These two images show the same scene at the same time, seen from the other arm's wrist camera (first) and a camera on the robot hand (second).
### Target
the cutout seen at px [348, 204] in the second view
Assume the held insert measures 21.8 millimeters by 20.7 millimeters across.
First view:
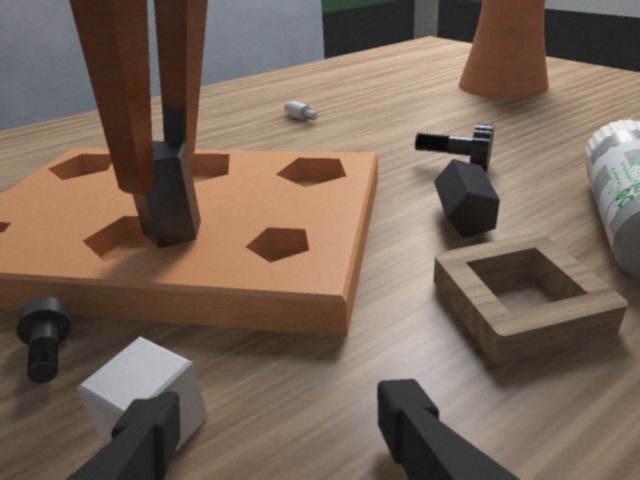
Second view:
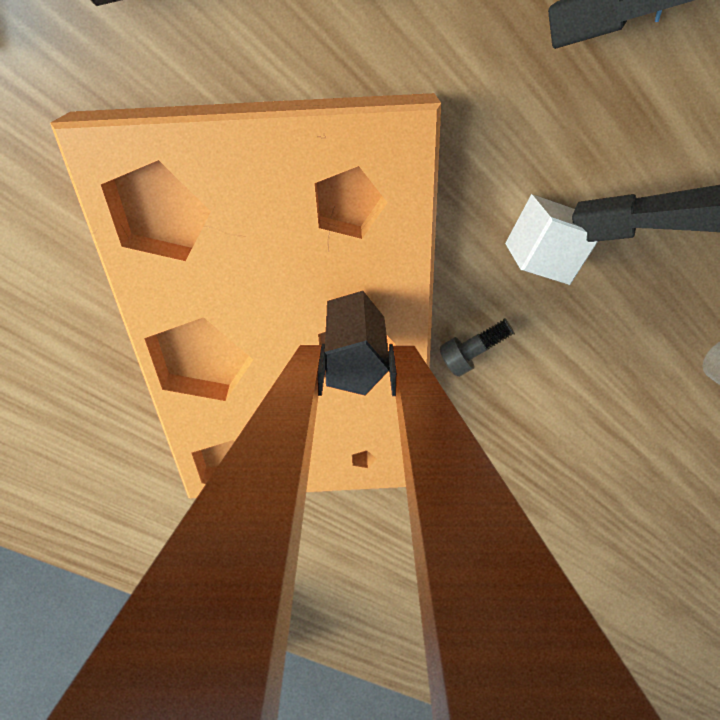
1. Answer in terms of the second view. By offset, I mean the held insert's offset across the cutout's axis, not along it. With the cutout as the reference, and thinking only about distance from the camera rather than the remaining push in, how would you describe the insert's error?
Further from the camera than the target

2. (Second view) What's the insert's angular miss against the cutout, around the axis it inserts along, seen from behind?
3 degrees clockwise
